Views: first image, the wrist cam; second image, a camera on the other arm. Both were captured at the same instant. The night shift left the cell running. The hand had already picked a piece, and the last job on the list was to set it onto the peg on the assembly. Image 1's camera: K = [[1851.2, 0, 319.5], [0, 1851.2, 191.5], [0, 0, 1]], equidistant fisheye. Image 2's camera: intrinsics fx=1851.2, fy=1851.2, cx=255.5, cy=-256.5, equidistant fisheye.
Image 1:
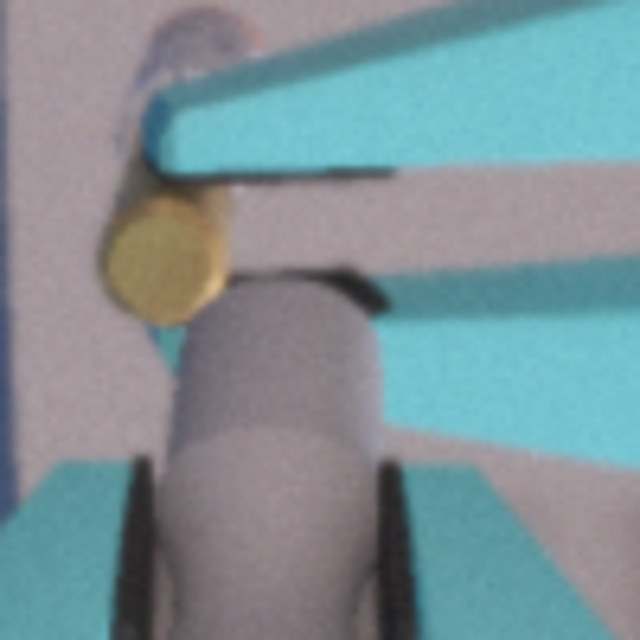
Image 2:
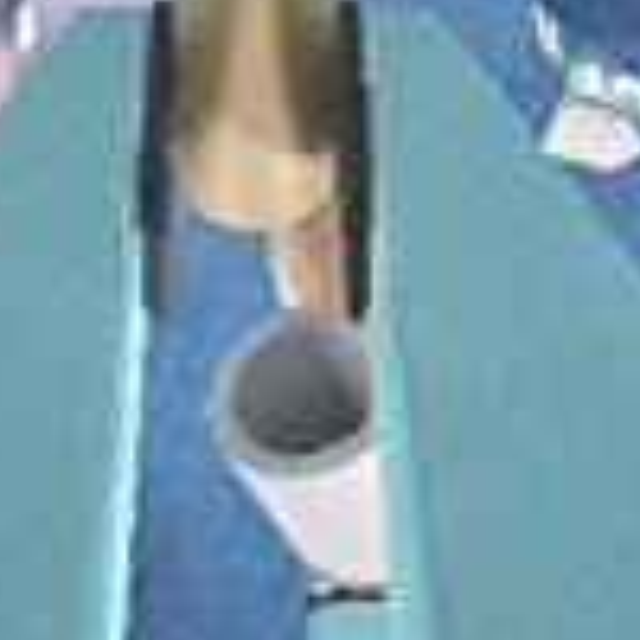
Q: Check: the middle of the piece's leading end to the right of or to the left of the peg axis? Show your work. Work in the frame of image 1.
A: Leading end at (280, 357), peg at (160, 266)
Gap along the axis ≈ 14.5 mm
Pushed straight on, it lands at (280, 311)
Its miss has a component of 123.5 px right
Scale that way ≈ 9.76 px/mm
Offset = 123.5 / 9.76 = 12.7 mm
So: right
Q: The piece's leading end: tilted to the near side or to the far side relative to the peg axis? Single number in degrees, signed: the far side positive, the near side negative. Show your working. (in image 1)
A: If it were straight, the piece would be seen about 19° from end-on
It's seen about 38° from end-on
Its back end leans 38 - 19 = 19° to the far side, so its leading end points to the near side
So: -19
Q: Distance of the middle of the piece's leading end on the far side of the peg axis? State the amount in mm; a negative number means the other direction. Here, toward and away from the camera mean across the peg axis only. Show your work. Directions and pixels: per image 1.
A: Image 1: leading end at (280, 357), peg at (160, 266)
Image 2: leading end at (308, 386), peg at (255, 180)
Let g be the gap along the axis, d the offset away from image 1's camera, and s the offset to the right in image 1
s ≈ 12.6 mm
In image 1 it looks 6.0 mm out along the axis: 0.28 g + 0.95 d - 0.11 s = 6.0
In image 2 it looks 18.8 mm out along the axis: 0.66 g - 0.07 d + 0.75 s = 18.8
Solving: g = 14.5 mm, d = 3.5 mm
So: +3.5
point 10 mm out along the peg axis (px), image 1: (154, 295)
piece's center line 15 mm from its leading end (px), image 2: (357, 463)
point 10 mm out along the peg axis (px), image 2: (255, 251)
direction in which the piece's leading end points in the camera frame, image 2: [-0.34, -0.74, -0.58]
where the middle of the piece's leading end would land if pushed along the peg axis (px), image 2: (311, 289)
